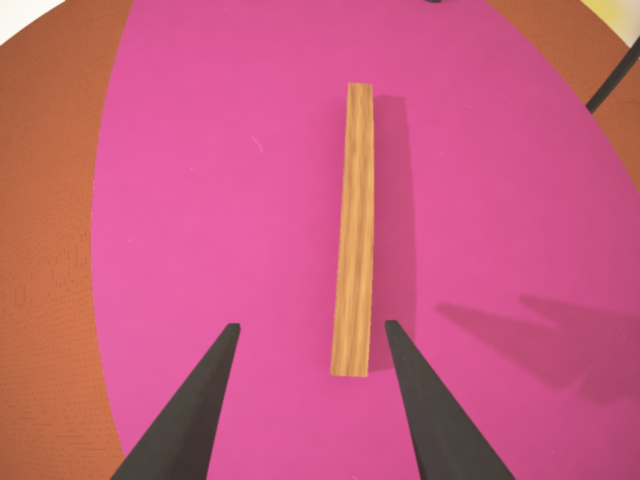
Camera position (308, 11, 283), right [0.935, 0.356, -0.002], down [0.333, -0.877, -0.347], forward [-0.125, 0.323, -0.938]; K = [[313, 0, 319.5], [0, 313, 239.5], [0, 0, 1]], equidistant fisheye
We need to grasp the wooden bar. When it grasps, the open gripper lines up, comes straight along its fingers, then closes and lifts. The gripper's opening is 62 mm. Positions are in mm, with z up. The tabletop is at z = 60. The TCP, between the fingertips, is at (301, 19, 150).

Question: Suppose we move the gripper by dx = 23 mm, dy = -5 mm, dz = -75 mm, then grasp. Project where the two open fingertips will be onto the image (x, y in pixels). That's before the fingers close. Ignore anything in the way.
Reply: (298, 355) and (391, 351)

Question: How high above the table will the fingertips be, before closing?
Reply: 14 mm

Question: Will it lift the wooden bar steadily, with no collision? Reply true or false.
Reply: true

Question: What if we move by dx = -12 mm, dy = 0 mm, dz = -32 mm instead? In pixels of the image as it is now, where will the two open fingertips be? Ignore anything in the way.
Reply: (234, 322) and (350, 321)

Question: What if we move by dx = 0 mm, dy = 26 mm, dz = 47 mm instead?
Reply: (237, 235) and (437, 231)
